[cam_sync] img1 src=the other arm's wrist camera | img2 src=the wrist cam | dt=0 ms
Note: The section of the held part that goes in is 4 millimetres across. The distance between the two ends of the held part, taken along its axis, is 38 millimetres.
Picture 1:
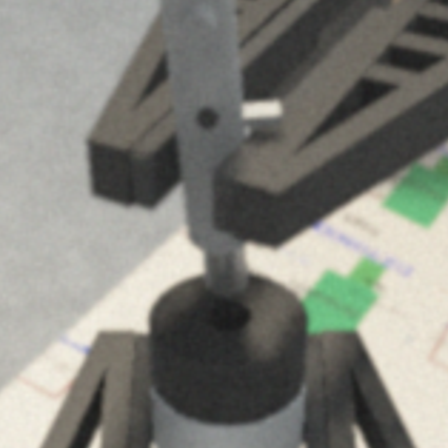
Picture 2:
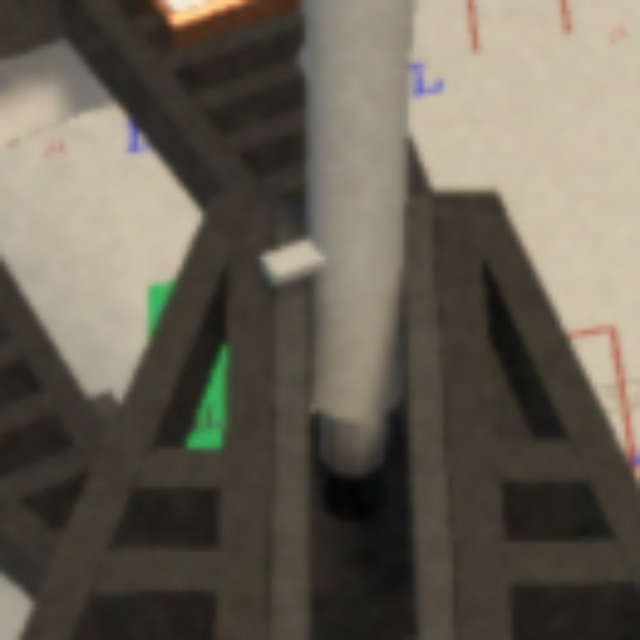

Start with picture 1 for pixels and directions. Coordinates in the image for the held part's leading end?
(227, 282)
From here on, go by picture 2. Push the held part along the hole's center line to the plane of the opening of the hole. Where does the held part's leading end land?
(354, 491)
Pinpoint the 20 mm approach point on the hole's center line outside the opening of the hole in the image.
(349, 288)
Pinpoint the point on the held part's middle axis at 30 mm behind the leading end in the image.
(358, 65)
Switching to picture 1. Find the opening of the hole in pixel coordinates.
(228, 315)
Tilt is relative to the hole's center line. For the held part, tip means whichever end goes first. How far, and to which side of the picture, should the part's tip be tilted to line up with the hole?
5° to the left
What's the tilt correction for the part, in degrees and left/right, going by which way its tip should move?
5° left
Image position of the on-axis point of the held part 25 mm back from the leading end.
(201, 36)
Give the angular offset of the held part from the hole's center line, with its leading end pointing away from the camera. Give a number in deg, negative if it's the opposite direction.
5
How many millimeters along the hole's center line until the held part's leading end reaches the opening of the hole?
4 mm
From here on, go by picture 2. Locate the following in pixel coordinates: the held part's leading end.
(353, 453)
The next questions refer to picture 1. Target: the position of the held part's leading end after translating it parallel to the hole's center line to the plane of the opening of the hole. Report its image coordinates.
(227, 316)
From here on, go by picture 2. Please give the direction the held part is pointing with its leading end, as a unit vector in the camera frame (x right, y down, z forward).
[-0.01, 0.75, 0.66]
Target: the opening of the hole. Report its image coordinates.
(354, 493)
